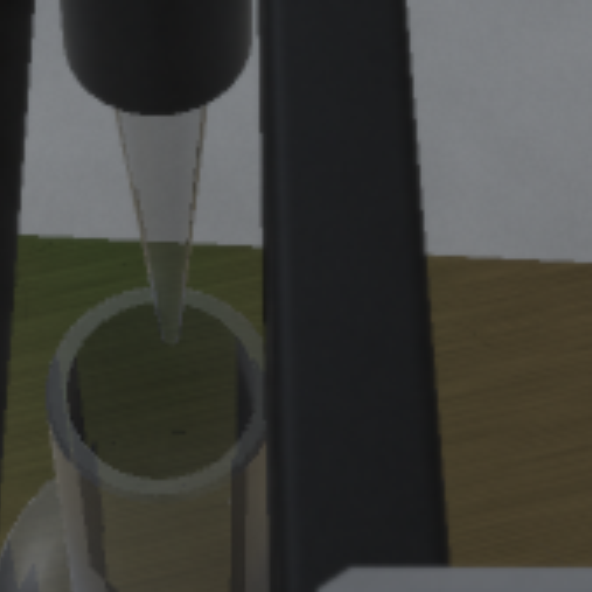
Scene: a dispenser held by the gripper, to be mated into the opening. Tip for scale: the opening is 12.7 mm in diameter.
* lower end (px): (170, 336)
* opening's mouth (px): (161, 388)
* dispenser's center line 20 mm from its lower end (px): (163, 169)
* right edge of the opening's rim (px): (255, 382)
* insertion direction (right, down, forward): [0.00, 0.67, 0.75]
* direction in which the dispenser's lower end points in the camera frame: [0.00, 0.67, 0.75]
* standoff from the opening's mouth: 0.76 cm
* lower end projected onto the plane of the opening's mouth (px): (172, 390)
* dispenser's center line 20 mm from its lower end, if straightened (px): (163, 169)

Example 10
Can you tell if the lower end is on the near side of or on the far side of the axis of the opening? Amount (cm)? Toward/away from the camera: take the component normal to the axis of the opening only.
0.02 cm to the near side

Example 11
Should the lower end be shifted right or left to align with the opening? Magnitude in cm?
0.08 cm left

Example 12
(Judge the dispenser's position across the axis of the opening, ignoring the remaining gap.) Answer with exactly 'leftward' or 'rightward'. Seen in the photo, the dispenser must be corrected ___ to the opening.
leftward
